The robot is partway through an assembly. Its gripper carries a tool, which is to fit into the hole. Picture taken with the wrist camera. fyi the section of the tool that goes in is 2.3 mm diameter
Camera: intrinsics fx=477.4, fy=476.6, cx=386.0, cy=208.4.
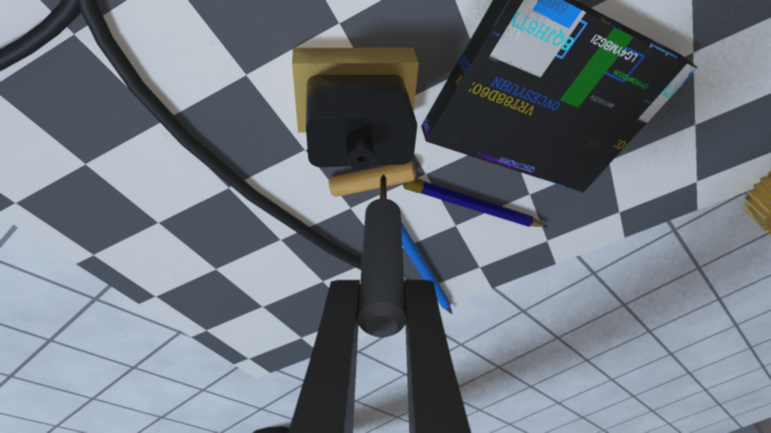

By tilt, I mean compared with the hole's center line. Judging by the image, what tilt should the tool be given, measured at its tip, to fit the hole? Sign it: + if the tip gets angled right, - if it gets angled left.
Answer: -6°

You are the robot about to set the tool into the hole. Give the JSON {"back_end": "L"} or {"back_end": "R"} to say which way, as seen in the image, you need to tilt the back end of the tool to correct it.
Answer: {"back_end": "R"}

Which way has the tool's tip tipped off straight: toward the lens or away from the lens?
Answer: Away from the lens, by 12°.

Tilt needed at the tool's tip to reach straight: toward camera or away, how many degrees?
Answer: Toward, 12°

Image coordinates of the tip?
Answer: (383, 174)

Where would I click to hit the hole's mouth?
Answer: (361, 159)

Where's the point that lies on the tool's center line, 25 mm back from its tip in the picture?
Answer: (383, 212)

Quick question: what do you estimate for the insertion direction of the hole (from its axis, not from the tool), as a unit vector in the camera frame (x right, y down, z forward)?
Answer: [-0.12, -0.67, 0.73]

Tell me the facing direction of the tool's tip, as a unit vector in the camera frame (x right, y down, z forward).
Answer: [0.00, -0.53, 0.85]

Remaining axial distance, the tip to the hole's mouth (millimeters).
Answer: 10.2 mm

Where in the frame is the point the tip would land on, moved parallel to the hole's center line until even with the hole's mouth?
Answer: (380, 157)
